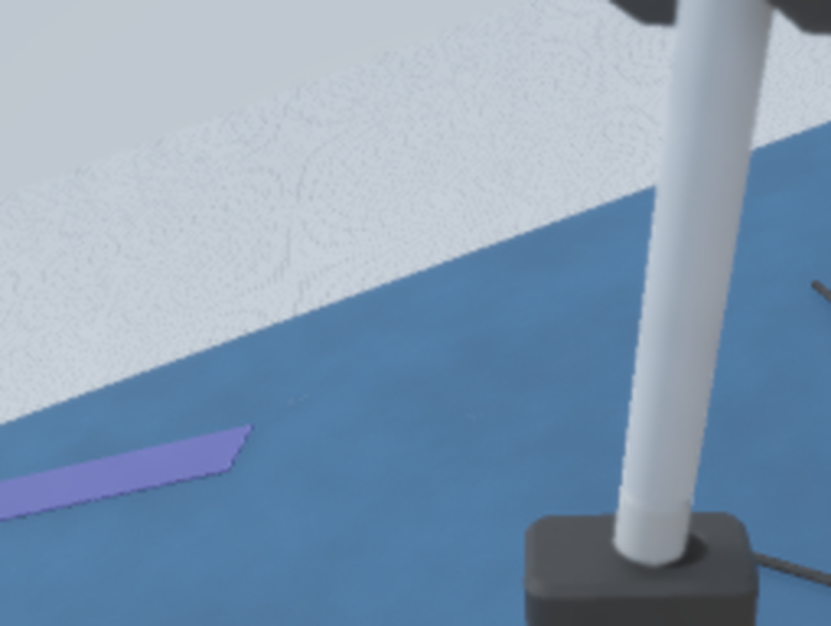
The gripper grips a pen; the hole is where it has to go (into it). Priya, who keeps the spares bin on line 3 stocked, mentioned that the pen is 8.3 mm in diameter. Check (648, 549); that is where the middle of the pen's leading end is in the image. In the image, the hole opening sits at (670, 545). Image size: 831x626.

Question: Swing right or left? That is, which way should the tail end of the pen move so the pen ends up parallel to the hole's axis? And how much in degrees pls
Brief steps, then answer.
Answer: Leading end at (648, 549)
50 mm back along its center line: (714, 94)
If it were straight, that would be at (661, 84)
The difference has a component of 52.6 px right
At about 10.9 px/mm, that's 52.6 / 10.9 = 4.8 mm
Its tail end leans asin(4.8 / 50) = 6° that way, so its leading end points left
Answer: 6° left
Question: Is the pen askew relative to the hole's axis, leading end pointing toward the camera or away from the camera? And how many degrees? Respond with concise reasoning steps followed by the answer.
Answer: If it were straight, the pen would be seen about 59° from end-on
It's seen about 56° from end-on
Its tail end leans 59 - 56 = 3° toward the camera, so its leading end points away from the camera
Answer: 3° away
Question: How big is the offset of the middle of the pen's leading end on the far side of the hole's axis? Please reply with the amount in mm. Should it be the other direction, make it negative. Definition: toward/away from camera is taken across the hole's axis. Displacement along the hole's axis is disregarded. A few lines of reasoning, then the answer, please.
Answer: Leading end at (648, 549), hole at (670, 545)
Gap along the axis ≈ 0.5 mm
Pushed straight in, it lands at (648, 553)
Its miss has a component of 8.4 px toward the camera
Scale that way ≈ 4.27 px/mm
Offset = 8.4 / 4.27 = 2.0 mm
Answer: -2.0
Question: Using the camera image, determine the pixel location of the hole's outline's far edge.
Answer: (670, 527)
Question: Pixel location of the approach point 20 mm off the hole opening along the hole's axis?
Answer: (676, 388)
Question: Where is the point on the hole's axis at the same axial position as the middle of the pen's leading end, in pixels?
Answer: (670, 542)
